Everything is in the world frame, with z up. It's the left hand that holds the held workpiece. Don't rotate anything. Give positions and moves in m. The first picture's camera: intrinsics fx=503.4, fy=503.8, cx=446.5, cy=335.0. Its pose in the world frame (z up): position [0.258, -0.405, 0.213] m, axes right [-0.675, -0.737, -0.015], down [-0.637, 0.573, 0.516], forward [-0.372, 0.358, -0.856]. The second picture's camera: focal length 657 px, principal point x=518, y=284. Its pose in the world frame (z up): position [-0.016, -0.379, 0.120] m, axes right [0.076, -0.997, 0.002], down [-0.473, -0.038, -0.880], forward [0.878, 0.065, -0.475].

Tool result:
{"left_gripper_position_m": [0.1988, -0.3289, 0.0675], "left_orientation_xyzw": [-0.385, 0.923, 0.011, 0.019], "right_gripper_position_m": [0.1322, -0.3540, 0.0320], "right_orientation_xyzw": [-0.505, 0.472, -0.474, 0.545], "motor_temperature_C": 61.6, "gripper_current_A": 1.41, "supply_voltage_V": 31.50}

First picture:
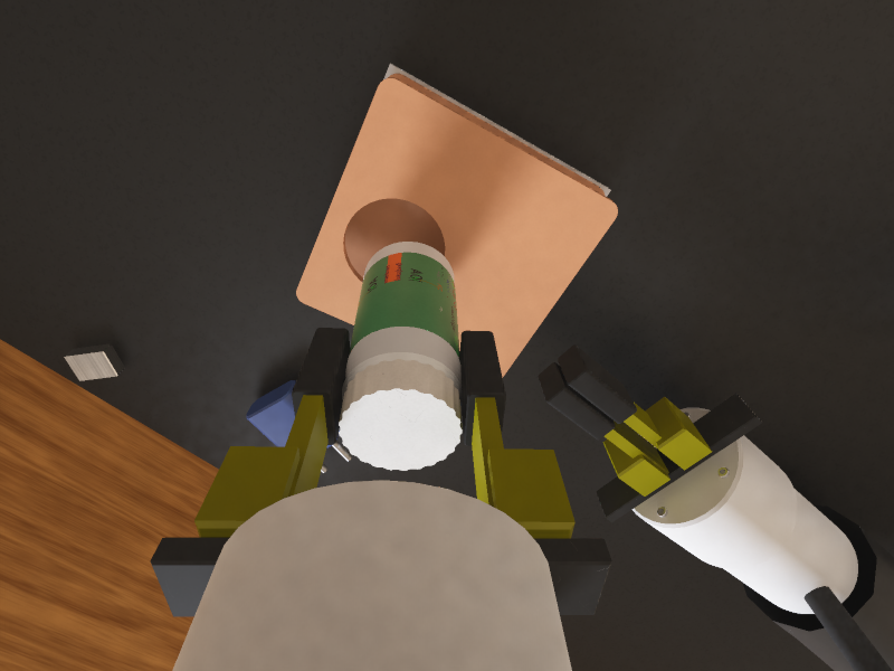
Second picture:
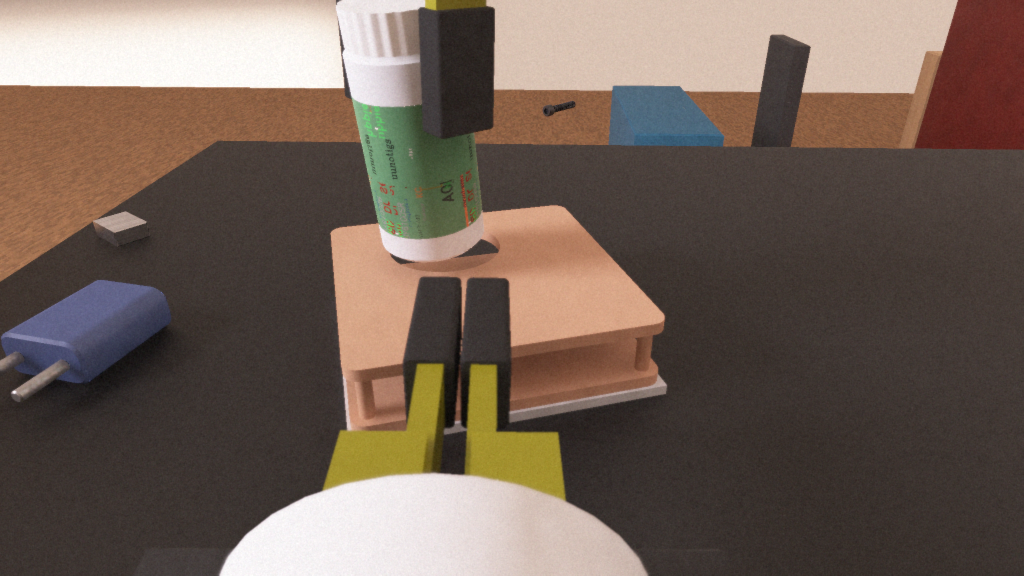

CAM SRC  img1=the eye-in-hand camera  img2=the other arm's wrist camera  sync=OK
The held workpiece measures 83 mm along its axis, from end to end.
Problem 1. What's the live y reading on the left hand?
-0.3289 m

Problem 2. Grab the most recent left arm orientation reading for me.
[-0.385, 0.923, 0.011, 0.019]

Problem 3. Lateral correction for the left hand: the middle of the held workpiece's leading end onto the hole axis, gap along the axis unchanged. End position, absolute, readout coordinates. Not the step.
[0.2107, -0.3304, 0.0675]
